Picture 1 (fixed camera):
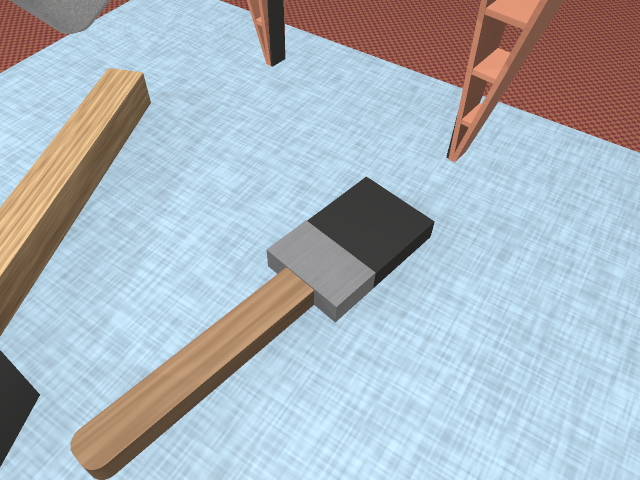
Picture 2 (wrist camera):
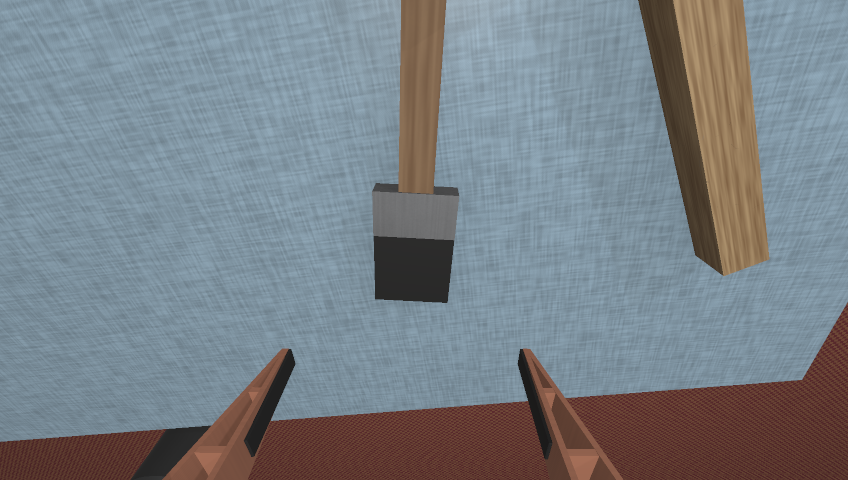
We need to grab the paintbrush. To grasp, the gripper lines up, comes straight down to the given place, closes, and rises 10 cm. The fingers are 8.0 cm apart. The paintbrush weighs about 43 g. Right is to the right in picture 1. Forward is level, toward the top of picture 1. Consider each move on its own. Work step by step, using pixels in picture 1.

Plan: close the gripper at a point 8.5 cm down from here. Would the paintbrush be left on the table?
Open fingertips: (285, 208) and (414, 292)
Their height above the table: 0.5 cm
Way in: clear.
The fingers overlap it by 0.7 cm from their tips.
Width at the pads: 4.4 cm
Once gripped, the pads press on it head-on.
Weight: about 43 g
Center of mass: (297, 288), 3.4 cm horizontally from the middle of where it's gripped
The pads can hold that.
Answer: No

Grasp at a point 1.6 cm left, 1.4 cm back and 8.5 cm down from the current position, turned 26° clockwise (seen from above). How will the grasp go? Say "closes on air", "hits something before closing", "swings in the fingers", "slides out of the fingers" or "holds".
Open fingertips: (282, 212) and (348, 339)
Their height above the table: 0.5 cm
Way in: clear.
The fingers overlap it by 0.8 cm from their tips.
Width at the pads: 5.0 cm
Once gripped, the pads press on it about 10° from head-on.
Weight: about 43 g
Center of mass: (297, 288), 1.1 cm horizontally from the middle of where it's gripped
The pads can hold that.
Answer: holds
